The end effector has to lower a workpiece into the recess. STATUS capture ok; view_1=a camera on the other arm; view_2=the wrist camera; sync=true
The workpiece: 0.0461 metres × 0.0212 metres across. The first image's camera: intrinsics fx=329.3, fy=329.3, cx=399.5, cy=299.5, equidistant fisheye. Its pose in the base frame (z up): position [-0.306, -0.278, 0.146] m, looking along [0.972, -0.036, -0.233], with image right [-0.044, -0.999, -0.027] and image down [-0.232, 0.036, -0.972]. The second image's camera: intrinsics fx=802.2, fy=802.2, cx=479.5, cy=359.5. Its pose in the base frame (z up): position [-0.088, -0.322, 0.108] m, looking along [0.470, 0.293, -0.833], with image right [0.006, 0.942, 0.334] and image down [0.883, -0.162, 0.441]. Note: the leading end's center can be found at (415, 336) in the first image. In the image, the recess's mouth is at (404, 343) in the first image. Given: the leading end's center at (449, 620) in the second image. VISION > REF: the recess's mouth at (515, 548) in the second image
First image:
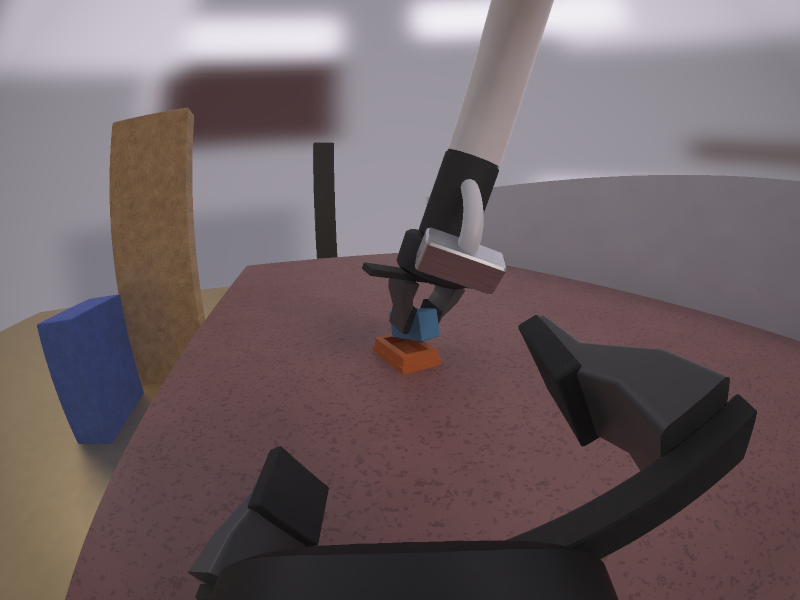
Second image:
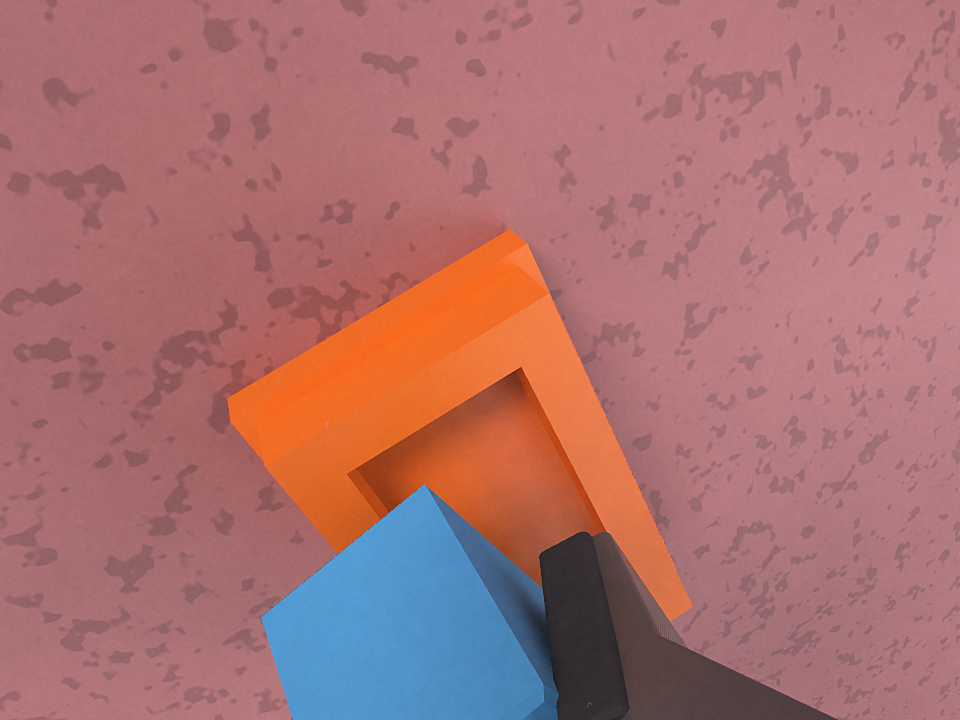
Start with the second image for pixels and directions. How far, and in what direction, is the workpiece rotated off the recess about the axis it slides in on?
8.6 degrees counterclockwise
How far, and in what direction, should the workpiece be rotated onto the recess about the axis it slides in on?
8.6 degrees clockwise
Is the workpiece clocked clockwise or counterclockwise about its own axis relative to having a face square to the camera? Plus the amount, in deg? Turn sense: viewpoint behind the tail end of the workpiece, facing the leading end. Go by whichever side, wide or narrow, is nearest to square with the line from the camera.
Counterclockwise, 15.5°
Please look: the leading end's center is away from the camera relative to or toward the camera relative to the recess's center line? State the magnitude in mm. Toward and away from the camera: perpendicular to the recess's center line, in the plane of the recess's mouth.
Away, 0.8 mm
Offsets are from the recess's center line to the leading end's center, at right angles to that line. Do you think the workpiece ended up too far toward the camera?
No
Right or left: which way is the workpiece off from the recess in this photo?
It's off to the left.
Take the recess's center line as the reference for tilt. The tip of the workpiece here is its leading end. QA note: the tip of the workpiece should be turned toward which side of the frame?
Right
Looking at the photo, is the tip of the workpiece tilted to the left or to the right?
To the left.
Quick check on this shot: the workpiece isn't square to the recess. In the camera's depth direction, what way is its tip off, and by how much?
Toward the camera, 10.0°
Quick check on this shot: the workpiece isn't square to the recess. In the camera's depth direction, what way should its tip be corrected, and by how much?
Away from the camera, 10.0°
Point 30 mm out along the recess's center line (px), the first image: (404, 312)
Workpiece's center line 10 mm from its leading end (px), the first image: (413, 326)
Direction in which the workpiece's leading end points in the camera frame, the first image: [0.15, 0.98, 0.09]
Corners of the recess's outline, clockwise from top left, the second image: (346, 474), (521, 366), (645, 606), (511, 692)
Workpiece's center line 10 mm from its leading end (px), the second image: (486, 689)
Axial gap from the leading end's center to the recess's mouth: 4.4 mm
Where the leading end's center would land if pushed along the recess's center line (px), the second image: (439, 595)
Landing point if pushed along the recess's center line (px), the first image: (415, 341)
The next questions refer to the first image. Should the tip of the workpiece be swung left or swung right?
It should be swung left.
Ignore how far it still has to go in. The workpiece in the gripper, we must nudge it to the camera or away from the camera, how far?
To the camera, 5.2 mm.
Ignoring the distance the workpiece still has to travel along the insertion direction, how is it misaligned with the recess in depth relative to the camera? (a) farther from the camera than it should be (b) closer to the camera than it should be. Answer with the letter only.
a
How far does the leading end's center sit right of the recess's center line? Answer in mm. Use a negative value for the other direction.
10.0
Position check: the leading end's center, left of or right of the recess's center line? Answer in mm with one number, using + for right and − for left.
10.0
